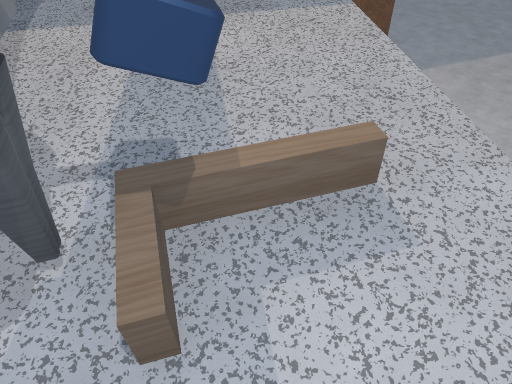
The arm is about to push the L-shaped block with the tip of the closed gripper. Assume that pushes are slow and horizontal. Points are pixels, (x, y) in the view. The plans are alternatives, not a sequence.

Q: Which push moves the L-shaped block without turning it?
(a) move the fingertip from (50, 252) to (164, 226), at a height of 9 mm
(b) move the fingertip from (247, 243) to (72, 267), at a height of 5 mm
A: (a)

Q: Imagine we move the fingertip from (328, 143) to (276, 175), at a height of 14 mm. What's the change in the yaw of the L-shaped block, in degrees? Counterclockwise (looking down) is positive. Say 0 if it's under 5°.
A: -11

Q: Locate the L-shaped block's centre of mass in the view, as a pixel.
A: (225, 202)

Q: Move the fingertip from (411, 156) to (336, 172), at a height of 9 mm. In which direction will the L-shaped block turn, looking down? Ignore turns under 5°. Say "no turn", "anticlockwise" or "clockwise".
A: no turn

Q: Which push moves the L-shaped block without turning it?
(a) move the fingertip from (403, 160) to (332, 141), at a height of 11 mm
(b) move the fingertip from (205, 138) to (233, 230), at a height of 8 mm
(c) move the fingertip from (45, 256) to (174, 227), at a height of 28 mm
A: (b)

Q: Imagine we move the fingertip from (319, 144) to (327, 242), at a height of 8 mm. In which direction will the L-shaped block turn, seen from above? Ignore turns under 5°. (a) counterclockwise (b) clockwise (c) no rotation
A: b
